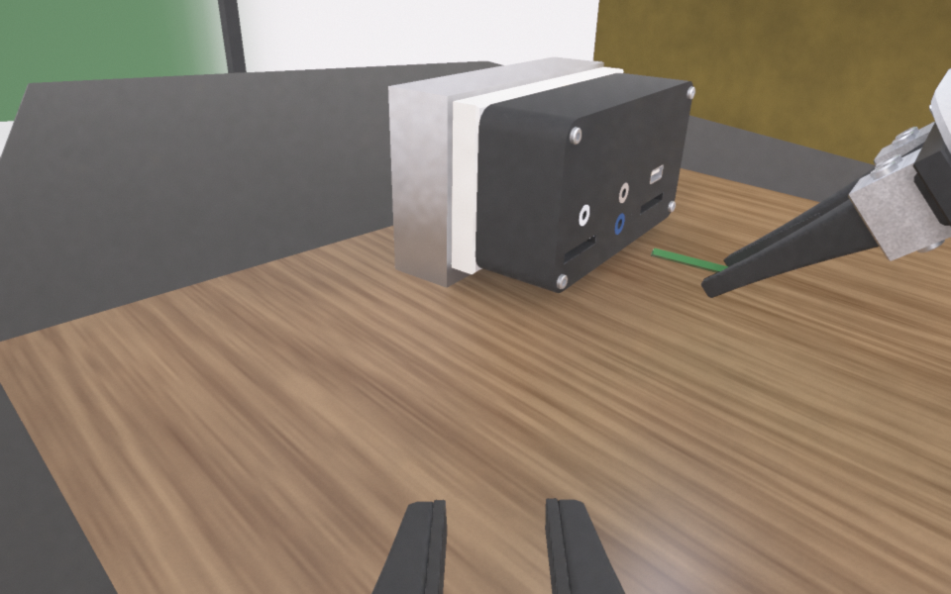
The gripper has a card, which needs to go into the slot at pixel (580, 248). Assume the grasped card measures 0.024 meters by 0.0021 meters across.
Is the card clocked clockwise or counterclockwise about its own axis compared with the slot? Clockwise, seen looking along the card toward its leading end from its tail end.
Clockwise
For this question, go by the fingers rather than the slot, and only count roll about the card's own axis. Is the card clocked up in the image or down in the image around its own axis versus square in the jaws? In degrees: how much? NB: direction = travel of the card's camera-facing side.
26° up
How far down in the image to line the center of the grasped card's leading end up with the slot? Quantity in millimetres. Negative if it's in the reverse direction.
5.6
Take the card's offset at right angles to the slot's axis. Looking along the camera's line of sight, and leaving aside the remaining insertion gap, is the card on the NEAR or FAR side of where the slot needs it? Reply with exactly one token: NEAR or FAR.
NEAR
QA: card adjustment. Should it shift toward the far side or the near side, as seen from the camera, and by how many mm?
Far side, 19.1 mm
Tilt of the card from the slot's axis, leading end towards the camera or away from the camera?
Towards
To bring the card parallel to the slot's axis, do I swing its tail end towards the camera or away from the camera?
Towards
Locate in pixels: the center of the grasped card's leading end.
[652, 252]
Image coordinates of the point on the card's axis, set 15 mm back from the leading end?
[697, 263]
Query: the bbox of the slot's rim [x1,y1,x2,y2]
[564, 234, 596, 263]
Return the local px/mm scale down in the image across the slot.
2.6
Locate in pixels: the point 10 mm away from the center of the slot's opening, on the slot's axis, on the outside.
[604, 255]
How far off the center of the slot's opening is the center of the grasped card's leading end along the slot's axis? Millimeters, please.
33.7 mm
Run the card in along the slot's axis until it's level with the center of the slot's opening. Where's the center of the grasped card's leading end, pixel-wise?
[564, 228]
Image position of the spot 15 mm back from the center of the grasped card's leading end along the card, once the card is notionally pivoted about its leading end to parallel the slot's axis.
[696, 263]
